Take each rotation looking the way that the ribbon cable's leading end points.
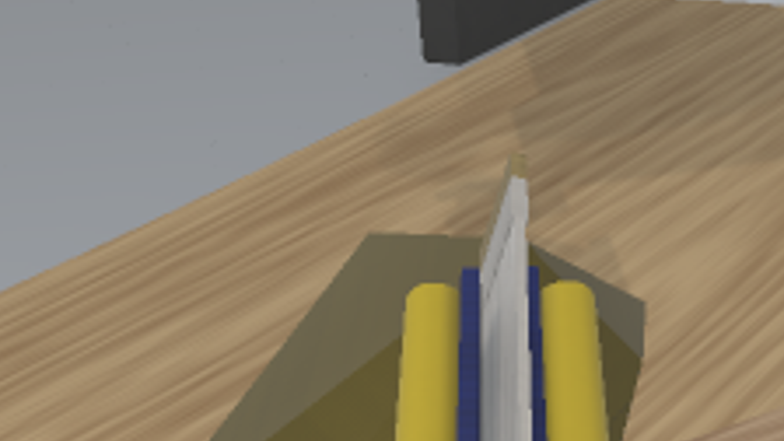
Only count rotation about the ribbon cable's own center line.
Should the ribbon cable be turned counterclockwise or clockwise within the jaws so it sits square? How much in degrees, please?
16 degrees counterclockwise
